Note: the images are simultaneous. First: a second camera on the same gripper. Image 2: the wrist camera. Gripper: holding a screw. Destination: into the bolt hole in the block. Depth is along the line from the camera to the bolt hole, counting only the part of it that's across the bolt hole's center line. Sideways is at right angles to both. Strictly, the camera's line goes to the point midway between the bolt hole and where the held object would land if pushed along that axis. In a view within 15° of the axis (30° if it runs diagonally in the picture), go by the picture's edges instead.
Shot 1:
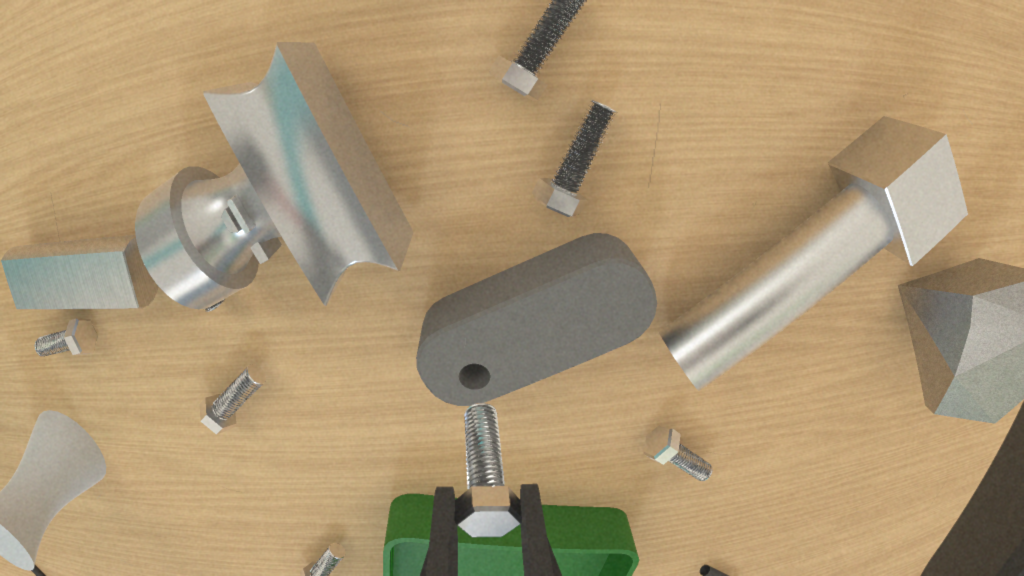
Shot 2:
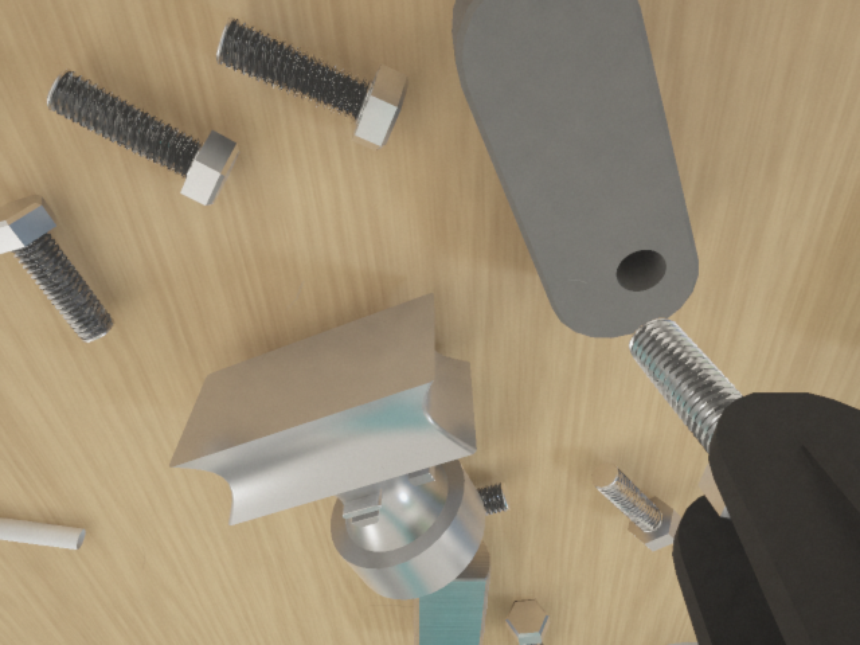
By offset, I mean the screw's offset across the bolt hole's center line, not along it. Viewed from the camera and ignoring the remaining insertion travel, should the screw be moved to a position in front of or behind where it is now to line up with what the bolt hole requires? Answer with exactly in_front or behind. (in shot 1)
behind
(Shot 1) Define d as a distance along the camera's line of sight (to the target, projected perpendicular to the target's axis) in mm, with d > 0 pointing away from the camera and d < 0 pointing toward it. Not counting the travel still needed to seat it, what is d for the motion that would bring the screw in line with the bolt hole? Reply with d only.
4.4
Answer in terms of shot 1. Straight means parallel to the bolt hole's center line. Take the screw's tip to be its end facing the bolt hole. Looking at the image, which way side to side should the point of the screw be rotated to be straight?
Right
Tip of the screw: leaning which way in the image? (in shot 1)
Left
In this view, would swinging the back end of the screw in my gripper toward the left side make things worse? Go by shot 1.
No
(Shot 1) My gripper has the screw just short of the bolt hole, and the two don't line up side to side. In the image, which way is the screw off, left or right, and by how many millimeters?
Right, 1.5 mm
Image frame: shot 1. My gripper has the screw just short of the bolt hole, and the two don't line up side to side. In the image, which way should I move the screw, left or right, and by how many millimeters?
Left, 1.5 mm
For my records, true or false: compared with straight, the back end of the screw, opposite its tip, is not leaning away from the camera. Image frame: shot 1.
False
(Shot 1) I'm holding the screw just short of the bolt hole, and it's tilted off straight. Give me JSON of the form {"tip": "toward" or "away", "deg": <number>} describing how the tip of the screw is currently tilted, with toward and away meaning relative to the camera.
{"tip": "toward", "deg": 11.6}
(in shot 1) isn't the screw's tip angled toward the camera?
yes
